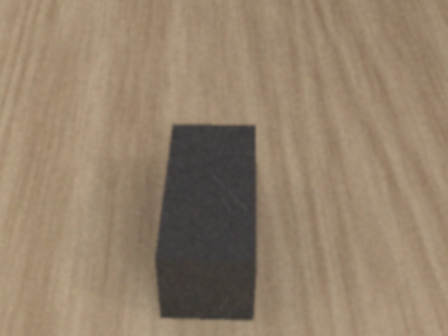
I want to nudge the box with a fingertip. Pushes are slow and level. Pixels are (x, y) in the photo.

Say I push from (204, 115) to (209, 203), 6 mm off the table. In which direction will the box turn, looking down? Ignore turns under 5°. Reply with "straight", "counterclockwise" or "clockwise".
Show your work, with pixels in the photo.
In the photo, it goes mostly down.
The center of mass is at (210, 216). Projected to the push's height, it's at (210, 234).
The push's line passes through the center of mass.
Pushing down, through the center of mass, slides it with almost no turn.
Answer: straight
